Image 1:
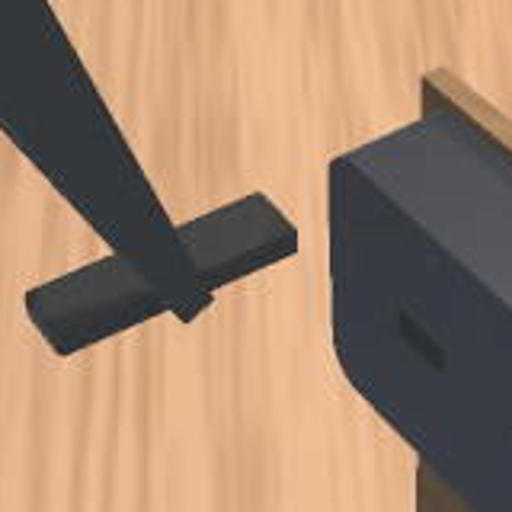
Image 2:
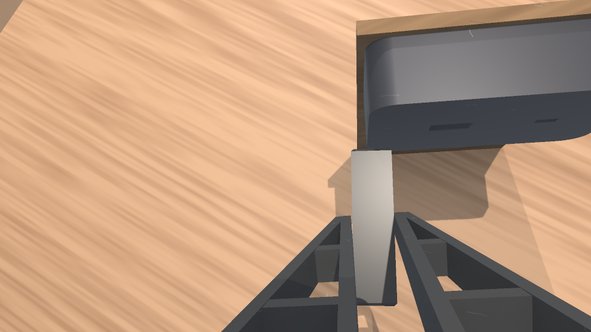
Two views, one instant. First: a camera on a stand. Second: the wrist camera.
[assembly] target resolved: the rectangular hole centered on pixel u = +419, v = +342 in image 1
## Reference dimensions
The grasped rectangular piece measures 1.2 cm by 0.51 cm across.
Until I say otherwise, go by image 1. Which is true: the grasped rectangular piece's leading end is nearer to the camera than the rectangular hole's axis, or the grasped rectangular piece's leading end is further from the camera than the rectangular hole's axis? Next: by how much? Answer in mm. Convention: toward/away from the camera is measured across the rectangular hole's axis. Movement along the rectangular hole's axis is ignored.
further, 8 mm
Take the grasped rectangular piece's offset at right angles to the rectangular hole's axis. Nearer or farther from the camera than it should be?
farther
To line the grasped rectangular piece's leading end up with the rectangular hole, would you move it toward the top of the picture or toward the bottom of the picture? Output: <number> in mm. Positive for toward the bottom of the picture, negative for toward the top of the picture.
29
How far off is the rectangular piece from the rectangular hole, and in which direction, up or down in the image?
29 mm up
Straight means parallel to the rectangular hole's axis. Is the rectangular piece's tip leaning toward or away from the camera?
It's leaning toward the camera.
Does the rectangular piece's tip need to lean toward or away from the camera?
It needs to lean away from the camera.
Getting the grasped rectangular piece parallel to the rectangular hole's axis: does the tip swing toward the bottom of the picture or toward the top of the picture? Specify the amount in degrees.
up, 1°
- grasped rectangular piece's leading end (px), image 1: (281,220)
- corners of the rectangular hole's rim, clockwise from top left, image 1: (397,307), (443,351), (442,378), (397,333)
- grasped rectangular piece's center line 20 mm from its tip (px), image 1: (178,265)
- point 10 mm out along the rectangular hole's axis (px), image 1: (370,367)
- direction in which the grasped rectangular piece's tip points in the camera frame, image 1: [0.85, -0.41, 0.33]
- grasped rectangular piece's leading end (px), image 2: (370,150)
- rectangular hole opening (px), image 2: (449,127)
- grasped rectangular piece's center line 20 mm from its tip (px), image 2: (372,215)
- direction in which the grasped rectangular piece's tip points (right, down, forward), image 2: [0.01, -0.98, 0.20]
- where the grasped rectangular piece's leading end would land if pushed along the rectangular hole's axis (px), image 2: (368,120)
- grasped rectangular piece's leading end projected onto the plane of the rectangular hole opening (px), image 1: (328,198)
